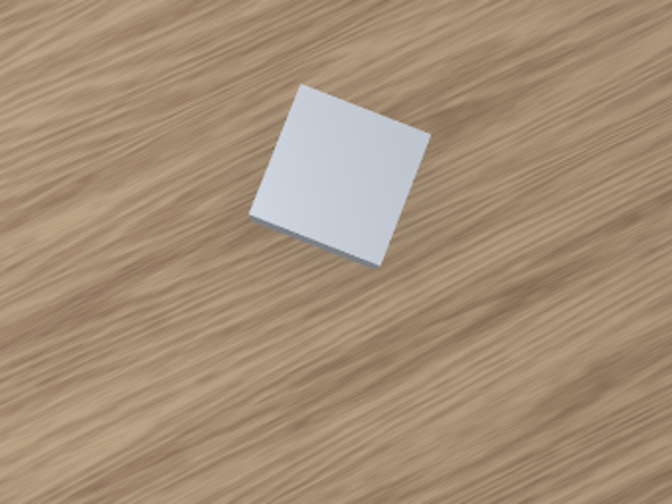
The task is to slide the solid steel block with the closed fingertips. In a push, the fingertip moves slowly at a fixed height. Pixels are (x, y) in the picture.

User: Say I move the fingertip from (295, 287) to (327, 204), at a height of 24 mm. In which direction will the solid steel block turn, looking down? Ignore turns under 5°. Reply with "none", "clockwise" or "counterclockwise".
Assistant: none
